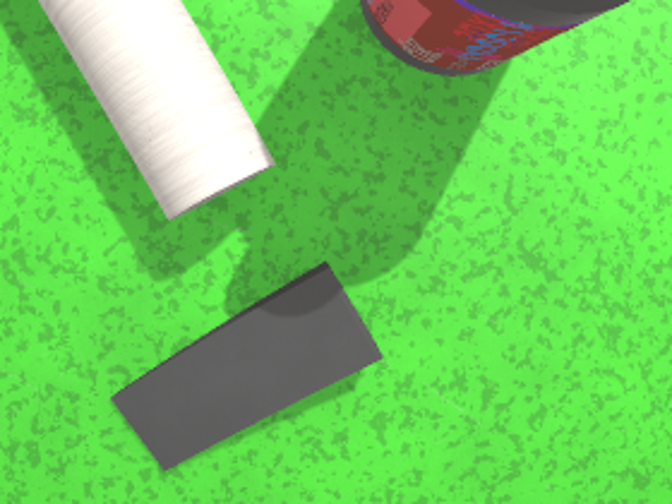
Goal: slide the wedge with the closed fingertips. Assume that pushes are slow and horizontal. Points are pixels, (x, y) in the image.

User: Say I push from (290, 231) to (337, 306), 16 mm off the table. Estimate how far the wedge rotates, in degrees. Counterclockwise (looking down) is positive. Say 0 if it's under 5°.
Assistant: -17
